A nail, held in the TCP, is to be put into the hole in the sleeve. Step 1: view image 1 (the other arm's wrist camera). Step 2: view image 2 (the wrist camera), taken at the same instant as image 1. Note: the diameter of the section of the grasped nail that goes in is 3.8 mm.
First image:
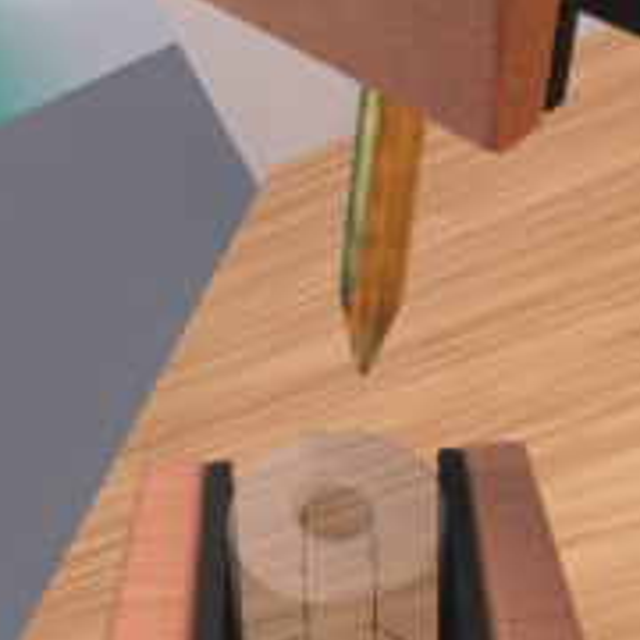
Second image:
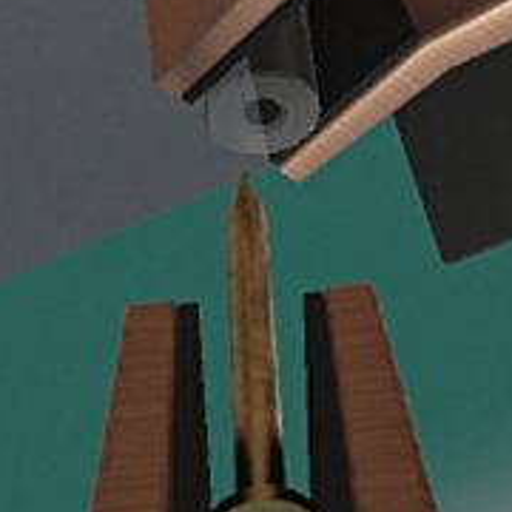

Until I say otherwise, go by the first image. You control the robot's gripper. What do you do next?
Swing the nail's tail end 7° to the left and 6° further from the camera, pivoting on its tip. Move the nail 2 mm to the left and 2 mm nearer to the camera. Then guide it straight in.

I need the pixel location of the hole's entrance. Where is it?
[336, 503]

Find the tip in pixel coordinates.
[362, 373]

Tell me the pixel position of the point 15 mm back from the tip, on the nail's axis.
[389, 147]

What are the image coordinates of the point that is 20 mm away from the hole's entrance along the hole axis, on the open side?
[325, 182]

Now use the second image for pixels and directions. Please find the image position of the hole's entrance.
[262, 116]

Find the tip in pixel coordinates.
[243, 172]

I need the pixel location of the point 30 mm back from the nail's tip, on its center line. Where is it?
[259, 475]

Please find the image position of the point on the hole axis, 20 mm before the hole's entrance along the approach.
[276, 296]

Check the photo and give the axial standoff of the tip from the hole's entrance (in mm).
7 mm

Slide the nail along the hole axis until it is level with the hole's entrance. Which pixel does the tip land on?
[240, 116]

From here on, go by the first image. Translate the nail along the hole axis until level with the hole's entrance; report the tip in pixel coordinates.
[365, 480]

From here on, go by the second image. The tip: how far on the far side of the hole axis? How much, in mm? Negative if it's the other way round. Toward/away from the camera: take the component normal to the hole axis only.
0
